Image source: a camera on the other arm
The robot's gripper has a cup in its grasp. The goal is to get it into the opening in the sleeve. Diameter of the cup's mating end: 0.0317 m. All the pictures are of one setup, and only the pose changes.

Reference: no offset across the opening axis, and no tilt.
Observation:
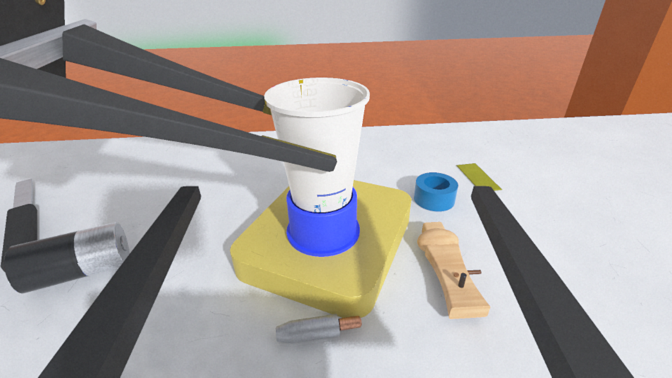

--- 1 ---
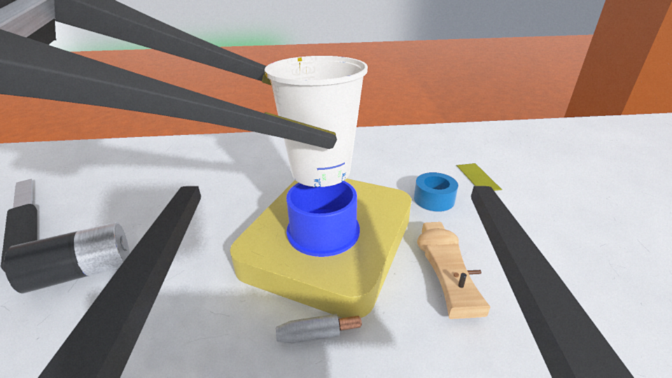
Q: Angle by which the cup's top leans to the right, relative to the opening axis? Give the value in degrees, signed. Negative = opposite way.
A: 0
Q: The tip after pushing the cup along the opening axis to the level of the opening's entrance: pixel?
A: (321, 185)

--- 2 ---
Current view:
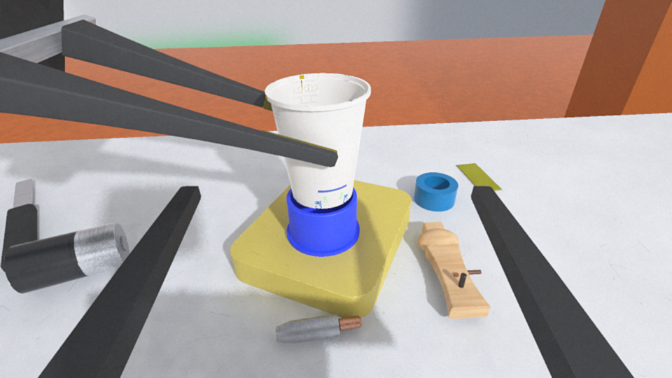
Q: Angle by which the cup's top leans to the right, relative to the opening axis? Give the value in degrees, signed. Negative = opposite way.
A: 0
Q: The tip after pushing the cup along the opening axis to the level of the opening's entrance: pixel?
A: (322, 194)

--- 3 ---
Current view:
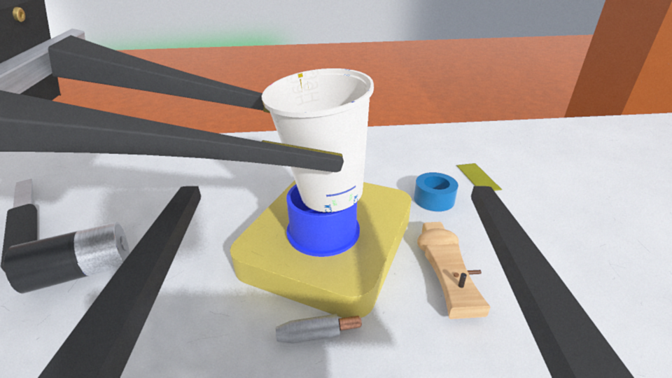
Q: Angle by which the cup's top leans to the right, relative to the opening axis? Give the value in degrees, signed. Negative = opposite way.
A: -5
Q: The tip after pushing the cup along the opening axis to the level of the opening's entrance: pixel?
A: (332, 200)

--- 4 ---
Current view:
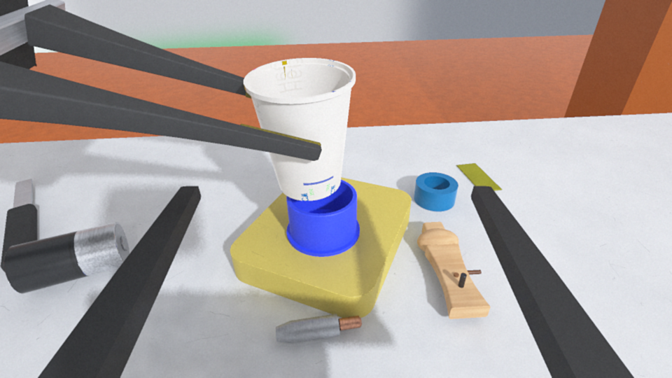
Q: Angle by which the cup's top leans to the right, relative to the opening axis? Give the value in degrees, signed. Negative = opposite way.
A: -1
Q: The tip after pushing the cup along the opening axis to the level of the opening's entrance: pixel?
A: (311, 196)

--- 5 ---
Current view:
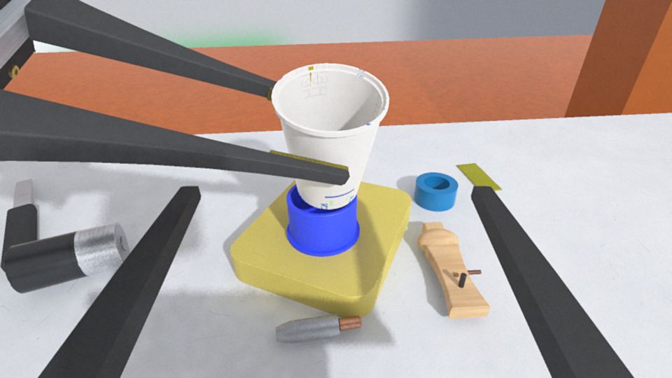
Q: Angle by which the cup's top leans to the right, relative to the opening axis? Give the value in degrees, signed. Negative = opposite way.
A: 2
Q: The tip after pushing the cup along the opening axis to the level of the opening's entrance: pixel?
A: (328, 196)

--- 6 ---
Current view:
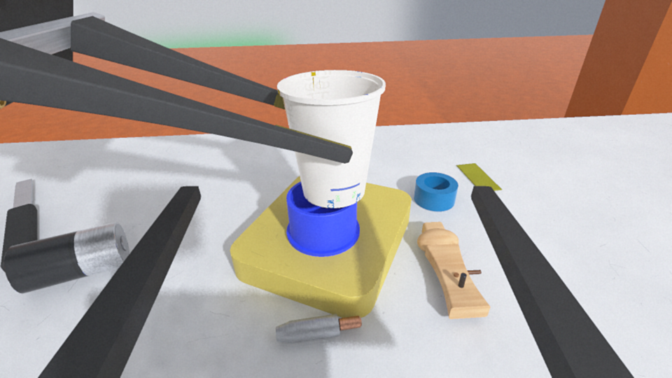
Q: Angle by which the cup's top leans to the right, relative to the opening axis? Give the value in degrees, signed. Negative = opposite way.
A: 0
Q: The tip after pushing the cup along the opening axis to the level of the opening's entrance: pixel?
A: (334, 198)

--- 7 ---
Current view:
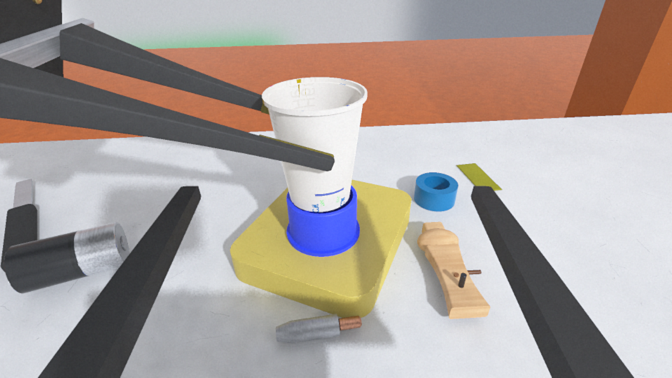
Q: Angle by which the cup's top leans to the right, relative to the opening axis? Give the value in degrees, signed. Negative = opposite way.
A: 0
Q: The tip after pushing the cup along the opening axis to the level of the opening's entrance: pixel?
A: (320, 194)
